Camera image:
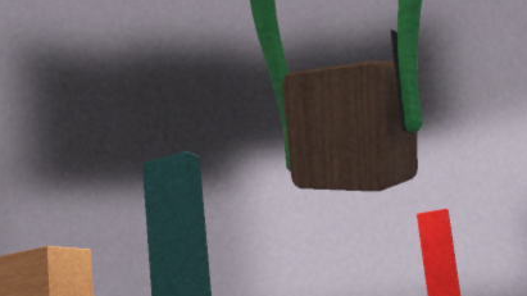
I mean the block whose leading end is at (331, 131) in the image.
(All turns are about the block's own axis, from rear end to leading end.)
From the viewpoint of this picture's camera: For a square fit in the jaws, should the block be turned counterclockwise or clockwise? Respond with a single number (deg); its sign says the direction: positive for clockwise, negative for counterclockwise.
-15

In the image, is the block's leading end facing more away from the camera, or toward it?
toward

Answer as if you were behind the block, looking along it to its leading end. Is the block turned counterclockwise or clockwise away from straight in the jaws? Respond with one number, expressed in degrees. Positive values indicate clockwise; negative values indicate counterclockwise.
-15

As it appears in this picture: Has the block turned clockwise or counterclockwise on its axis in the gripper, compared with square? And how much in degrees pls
15° clockwise
